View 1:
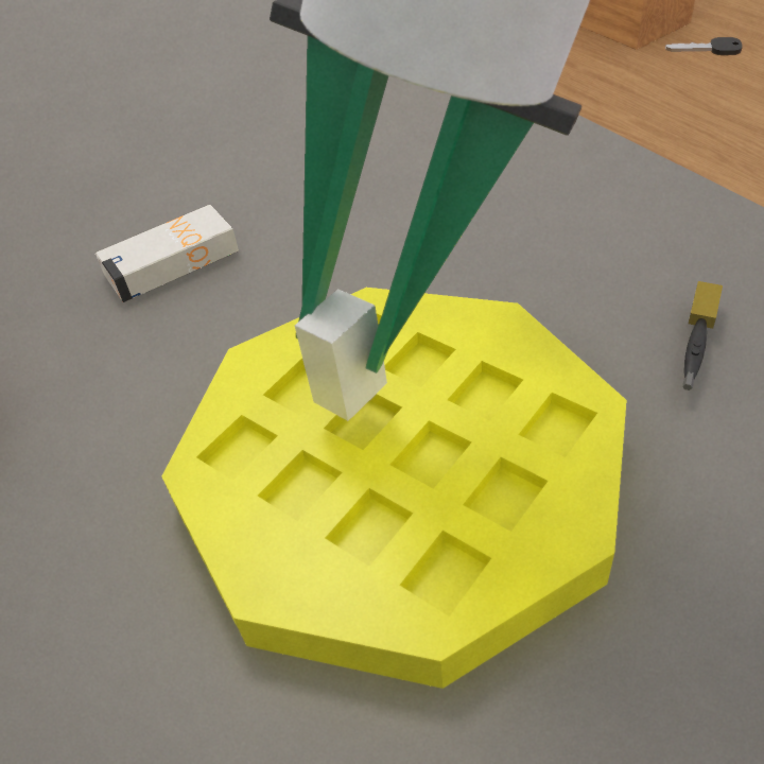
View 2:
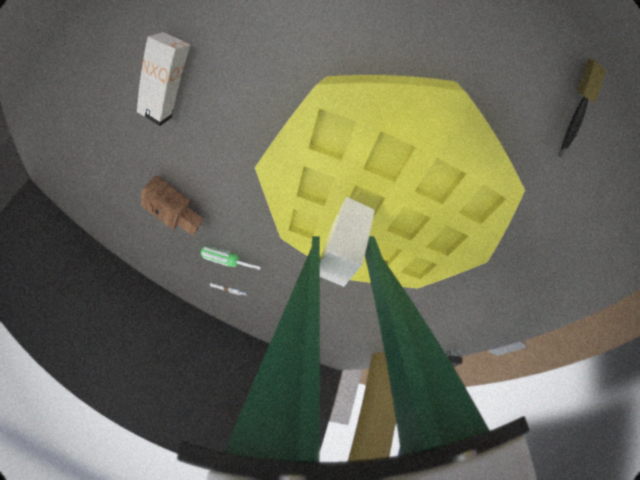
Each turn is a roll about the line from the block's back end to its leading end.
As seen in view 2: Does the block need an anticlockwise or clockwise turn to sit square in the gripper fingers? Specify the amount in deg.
Anticlockwise, 16°
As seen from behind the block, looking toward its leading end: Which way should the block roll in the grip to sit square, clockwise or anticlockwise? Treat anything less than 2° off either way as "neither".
Anticlockwise
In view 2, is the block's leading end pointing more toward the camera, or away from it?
Away
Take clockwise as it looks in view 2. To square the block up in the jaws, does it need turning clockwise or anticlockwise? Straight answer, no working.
Anticlockwise
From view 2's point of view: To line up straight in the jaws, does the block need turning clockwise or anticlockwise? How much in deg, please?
Anticlockwise, 16°
